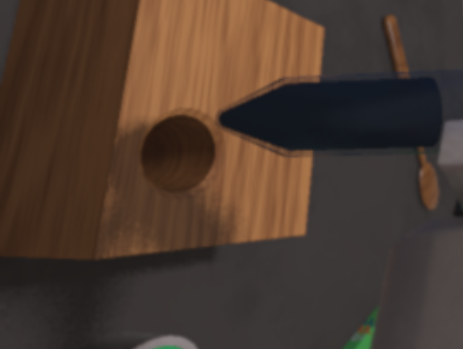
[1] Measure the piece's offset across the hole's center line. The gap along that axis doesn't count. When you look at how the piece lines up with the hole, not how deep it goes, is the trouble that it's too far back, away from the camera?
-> No

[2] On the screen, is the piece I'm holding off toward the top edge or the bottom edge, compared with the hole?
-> top

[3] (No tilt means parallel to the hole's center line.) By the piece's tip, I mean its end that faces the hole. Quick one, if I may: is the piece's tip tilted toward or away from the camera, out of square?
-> Toward

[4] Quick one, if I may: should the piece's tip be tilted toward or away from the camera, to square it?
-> Away
